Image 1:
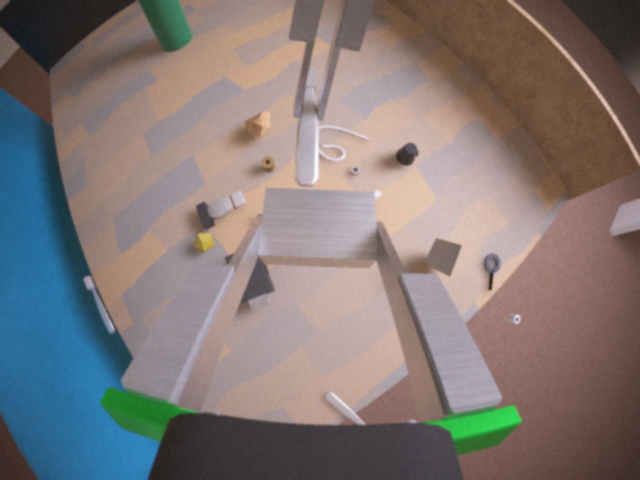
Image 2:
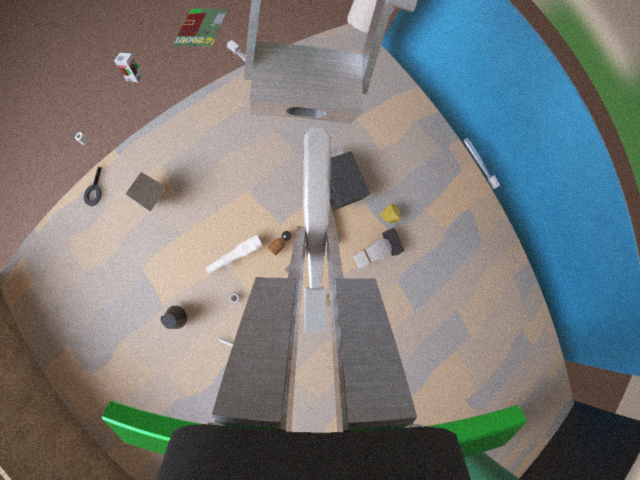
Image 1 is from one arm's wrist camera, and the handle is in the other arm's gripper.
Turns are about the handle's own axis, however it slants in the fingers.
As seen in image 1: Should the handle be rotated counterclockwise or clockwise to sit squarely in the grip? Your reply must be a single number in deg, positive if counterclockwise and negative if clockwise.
-10
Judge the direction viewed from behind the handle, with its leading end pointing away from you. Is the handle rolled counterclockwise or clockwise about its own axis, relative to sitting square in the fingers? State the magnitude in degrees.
Clockwise, 10 degrees
